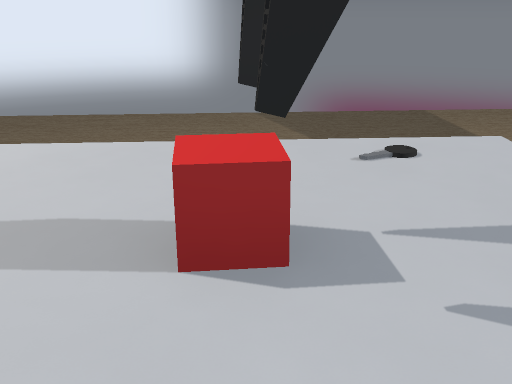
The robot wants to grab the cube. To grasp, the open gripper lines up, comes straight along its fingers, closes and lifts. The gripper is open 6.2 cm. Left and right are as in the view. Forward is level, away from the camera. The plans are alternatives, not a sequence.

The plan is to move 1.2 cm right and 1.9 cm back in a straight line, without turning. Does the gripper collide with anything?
No.

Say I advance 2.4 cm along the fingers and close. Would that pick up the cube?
Yes

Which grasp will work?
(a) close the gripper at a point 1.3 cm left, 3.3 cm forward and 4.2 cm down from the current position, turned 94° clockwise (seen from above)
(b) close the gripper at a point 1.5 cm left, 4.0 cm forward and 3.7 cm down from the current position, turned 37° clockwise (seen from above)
(a)

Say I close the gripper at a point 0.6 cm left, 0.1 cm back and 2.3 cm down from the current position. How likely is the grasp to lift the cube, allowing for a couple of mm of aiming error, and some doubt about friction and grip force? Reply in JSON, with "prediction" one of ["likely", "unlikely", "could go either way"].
{"prediction": "could go either way"}

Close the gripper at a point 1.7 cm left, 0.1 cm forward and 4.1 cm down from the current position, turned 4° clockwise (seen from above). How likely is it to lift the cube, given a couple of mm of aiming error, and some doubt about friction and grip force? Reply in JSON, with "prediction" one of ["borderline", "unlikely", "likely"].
{"prediction": "likely"}

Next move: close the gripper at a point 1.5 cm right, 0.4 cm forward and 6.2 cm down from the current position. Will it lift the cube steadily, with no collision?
No.
